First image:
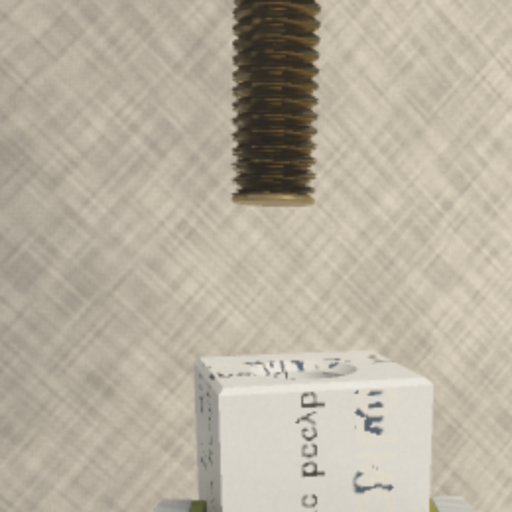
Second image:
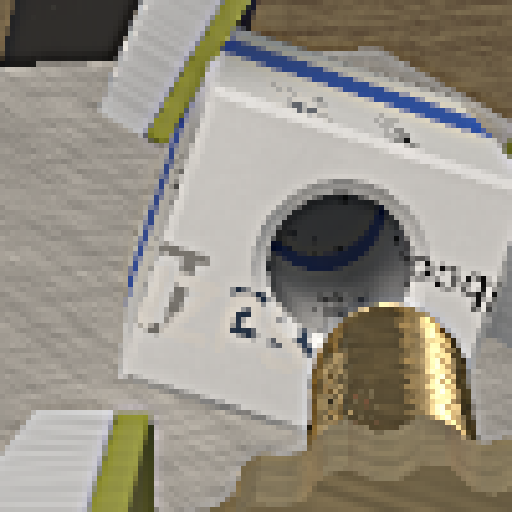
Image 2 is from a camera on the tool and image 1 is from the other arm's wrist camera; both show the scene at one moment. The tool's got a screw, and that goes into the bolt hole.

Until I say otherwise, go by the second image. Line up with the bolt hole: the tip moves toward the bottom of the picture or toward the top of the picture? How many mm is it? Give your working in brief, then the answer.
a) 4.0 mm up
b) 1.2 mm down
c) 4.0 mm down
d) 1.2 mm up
Tip at (389, 375), bolt hole at (341, 268)
Gap along the axis ≈ 22.5 mm
Pushed straight in, it lands at (367, 314)
Its miss has a component of 46.1 px toward the bottom of the picture
Scale that way ≈ 11.53 px/mm
Offset = 46.1 / 11.53 = 4.0 mm
So: a
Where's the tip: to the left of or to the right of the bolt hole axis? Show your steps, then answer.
Tip at (389, 375), bolt hole at (341, 268)
Gap along the axis ≈ 22.5 mm
Pushed straight in, it lands at (367, 314)
Its miss has a component of 26.1 px right
Scale that way ≈ 11.75 px/mm
Offset = 26.1 / 11.75 = 2.2 mm
So: right
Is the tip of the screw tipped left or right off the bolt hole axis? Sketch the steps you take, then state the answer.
Tip at (389, 375)
20 mm back along its center line: (392, 458)
If it were straight, that would be at (412, 444)
The difference has a component of 20.1 px left
At about 14.61 px/mm, that's 20.1 / 14.61 = 1.4 mm
Its rear end leans asin(1.4 / 20) = 4° that way, so its tip points right
So: right
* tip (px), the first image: (273, 203)
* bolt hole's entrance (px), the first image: (303, 369)
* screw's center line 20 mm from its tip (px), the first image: (276, 48)
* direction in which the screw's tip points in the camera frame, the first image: [-0.02, 0.98, 0.20]
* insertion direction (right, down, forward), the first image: [0.01, 0.96, 0.27]
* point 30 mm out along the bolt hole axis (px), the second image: (367, 346)
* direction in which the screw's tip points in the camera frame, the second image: [0.00, -0.25, 0.97]
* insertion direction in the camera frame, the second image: [-0.07, -0.20, 0.98]
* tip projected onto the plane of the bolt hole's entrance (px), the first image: (275, 366)
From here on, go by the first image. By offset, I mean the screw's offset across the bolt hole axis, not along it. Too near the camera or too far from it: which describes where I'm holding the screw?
Too far from it.
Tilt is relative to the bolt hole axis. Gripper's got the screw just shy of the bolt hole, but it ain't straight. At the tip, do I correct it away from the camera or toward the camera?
Away
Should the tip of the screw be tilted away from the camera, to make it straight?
Yes
